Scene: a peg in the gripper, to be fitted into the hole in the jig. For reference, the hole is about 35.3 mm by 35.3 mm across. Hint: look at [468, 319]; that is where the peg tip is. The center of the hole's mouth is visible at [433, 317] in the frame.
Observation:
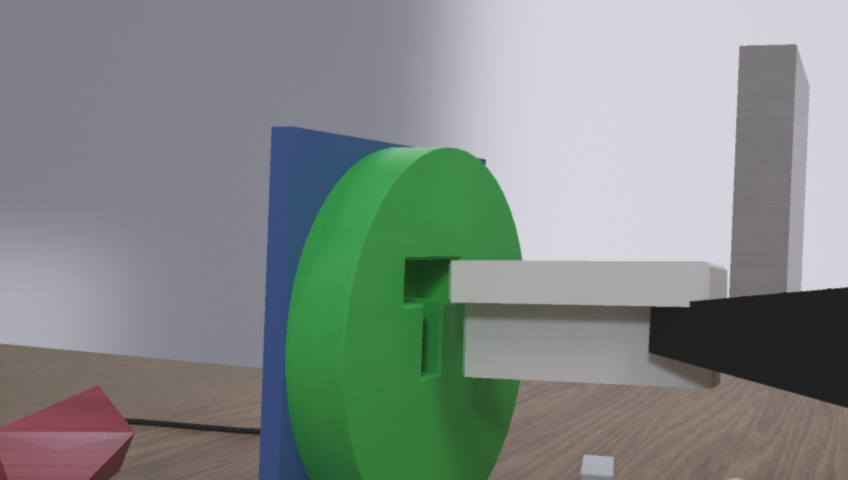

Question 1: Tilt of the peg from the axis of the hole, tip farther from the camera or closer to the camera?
closer
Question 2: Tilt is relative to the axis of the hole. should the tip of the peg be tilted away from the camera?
yes
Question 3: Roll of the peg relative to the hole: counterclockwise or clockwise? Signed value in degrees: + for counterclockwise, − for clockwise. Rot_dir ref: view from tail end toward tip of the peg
-3.2
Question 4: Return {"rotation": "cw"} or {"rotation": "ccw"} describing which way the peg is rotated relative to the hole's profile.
{"rotation": "cw"}
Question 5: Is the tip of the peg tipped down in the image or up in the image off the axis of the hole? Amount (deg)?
3.0 degrees down
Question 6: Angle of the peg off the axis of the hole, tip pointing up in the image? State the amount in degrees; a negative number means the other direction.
-3.0
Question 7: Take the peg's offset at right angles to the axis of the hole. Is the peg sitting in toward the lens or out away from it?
out
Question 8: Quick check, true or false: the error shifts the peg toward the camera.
False
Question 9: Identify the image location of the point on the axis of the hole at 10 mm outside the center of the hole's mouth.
[462, 320]
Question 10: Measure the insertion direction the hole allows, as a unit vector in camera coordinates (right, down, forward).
[-0.87, -0.04, 0.49]
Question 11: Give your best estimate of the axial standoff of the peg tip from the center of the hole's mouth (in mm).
9
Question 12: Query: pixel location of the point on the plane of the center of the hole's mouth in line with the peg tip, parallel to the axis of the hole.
[441, 317]
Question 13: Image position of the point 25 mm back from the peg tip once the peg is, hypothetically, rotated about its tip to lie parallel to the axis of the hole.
[544, 325]
